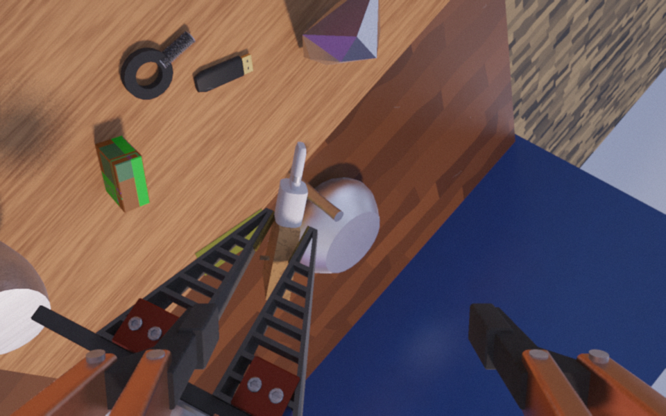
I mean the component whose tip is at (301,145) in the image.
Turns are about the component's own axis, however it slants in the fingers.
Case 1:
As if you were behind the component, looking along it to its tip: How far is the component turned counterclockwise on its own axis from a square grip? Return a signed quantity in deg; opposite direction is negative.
-31.4
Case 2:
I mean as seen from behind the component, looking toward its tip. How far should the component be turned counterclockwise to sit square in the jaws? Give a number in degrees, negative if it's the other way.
31.4
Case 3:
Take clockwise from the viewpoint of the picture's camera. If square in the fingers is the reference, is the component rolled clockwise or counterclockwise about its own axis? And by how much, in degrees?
Counterclockwise, 31.4°
